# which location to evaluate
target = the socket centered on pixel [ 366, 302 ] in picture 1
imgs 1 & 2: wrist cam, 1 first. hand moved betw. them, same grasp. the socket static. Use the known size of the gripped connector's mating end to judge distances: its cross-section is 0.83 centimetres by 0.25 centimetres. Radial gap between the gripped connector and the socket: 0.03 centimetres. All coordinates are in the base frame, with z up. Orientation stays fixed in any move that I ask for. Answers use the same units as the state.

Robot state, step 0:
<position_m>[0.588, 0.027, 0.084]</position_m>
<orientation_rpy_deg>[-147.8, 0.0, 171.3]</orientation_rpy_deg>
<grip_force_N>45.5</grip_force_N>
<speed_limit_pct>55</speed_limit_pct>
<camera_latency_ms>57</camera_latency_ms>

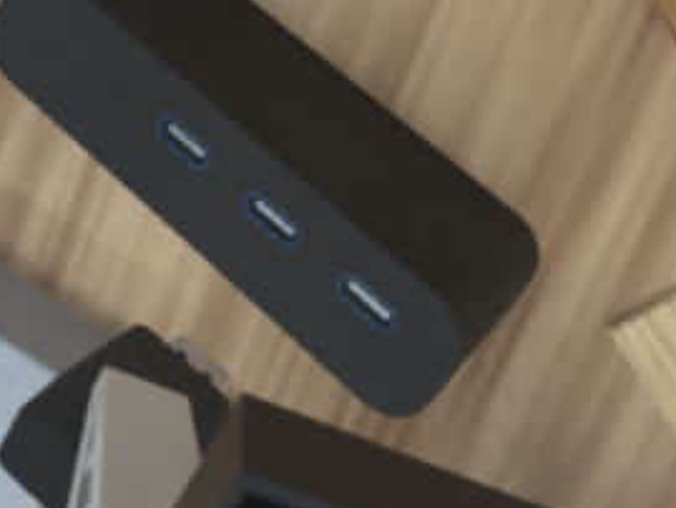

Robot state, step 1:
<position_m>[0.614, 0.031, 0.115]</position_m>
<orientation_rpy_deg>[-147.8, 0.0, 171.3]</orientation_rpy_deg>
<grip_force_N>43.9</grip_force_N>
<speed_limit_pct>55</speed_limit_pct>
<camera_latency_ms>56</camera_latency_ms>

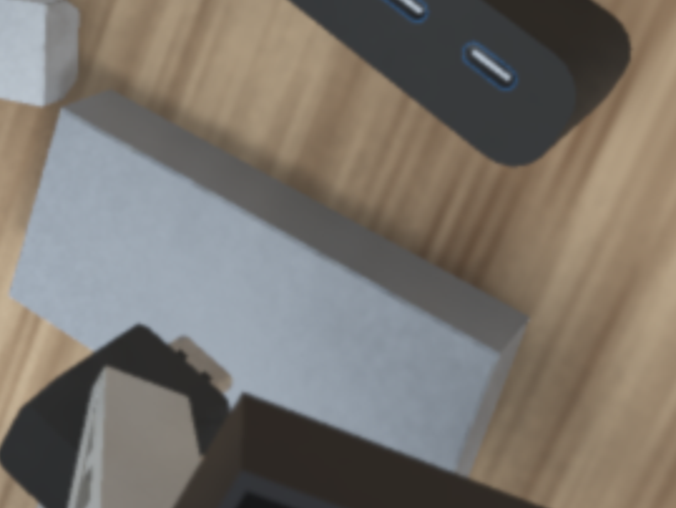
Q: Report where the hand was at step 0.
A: [0.588, 0.027, 0.084]
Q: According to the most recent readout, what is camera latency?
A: 56 ms
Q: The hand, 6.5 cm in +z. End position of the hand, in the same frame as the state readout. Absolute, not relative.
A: [0.614, 0.031, 0.180]
